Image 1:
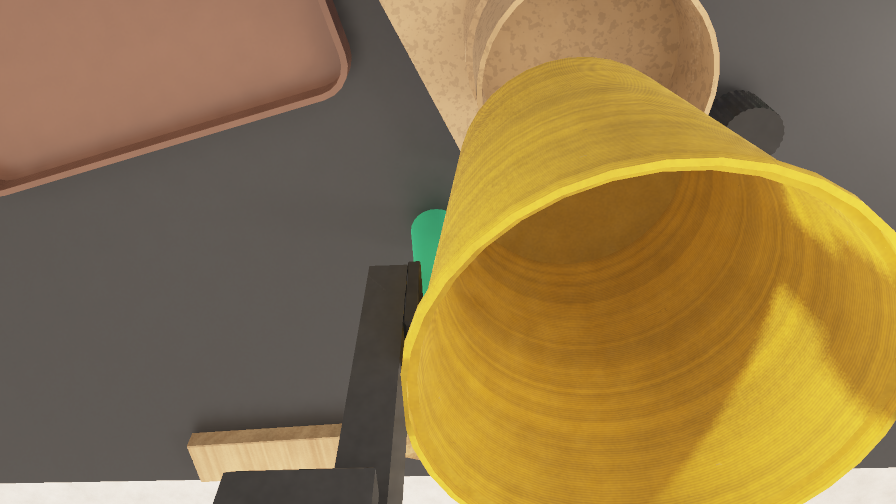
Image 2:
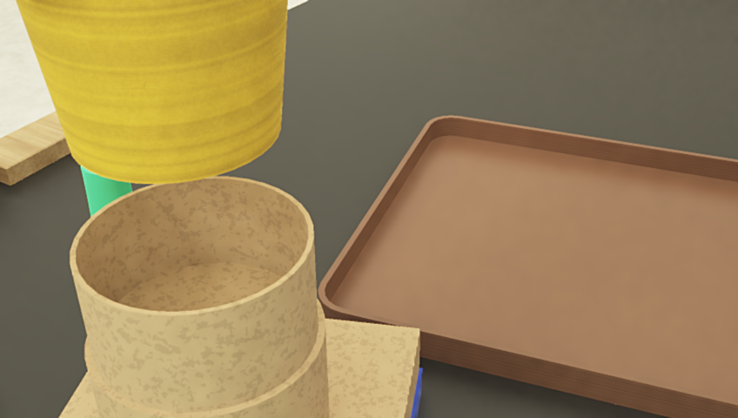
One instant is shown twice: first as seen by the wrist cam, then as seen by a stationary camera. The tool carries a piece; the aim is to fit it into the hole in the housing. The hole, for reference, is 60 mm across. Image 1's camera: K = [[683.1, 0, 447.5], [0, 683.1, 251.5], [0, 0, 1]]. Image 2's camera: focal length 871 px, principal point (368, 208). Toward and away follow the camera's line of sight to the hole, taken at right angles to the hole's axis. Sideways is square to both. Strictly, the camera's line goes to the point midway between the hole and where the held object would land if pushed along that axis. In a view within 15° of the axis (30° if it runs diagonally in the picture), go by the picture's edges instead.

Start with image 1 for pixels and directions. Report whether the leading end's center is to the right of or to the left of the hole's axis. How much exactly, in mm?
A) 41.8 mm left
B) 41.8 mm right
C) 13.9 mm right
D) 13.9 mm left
D
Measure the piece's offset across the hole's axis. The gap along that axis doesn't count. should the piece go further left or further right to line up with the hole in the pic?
further right
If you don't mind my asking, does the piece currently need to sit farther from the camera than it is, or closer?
closer
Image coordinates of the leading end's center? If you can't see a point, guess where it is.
(571, 169)
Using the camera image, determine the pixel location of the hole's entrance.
(596, 88)
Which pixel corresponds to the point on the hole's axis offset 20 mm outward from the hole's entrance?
(613, 115)
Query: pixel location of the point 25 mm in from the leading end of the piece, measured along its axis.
(590, 220)
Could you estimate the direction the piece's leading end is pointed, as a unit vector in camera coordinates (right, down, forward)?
[0.00, -0.52, 0.85]
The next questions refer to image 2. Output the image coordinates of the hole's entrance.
(194, 237)
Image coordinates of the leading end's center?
(176, 129)
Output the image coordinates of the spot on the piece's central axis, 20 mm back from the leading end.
(166, 58)
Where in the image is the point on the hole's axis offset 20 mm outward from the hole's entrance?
(184, 172)
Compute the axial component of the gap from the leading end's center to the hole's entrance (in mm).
24.2
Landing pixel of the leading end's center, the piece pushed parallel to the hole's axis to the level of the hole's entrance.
(188, 207)
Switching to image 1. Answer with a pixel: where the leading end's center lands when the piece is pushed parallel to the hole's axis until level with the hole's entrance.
(557, 132)
